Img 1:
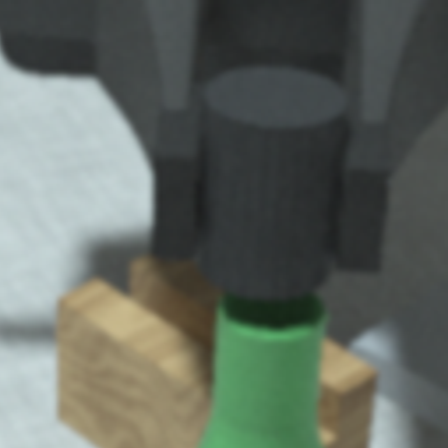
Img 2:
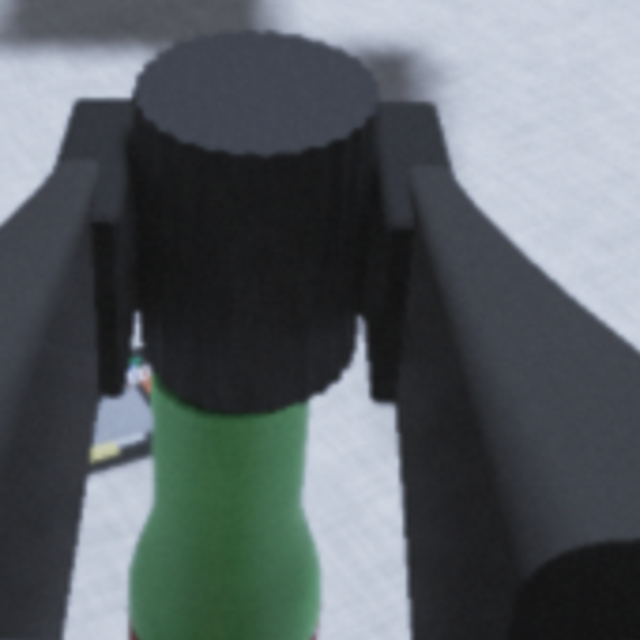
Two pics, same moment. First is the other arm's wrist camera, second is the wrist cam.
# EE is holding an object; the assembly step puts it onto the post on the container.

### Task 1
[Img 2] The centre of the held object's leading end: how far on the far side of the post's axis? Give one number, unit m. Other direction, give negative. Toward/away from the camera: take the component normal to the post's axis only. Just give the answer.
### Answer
-0.0027
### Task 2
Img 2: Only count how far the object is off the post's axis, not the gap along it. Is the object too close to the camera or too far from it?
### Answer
Too close
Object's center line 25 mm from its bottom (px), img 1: (274, 111)
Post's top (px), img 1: (272, 305)
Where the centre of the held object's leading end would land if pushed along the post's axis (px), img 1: (262, 294)
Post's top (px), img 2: (232, 363)
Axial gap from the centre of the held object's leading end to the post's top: 0.0055 m
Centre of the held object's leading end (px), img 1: (264, 263)
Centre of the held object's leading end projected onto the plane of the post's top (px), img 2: (247, 382)
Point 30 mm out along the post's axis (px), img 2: (237, 94)
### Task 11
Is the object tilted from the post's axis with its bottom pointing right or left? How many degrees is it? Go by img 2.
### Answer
0°
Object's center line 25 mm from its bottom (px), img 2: (255, 111)
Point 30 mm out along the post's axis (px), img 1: (285, 127)
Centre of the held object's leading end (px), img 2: (248, 338)
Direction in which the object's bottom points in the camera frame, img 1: [-0.04, 0.88, 0.47]
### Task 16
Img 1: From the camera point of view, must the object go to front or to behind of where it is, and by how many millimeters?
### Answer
To front, 2.7 mm
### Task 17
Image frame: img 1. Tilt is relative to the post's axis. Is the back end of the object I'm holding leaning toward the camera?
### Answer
No.
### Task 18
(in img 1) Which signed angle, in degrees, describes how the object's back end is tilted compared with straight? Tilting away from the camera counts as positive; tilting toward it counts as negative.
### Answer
+3°
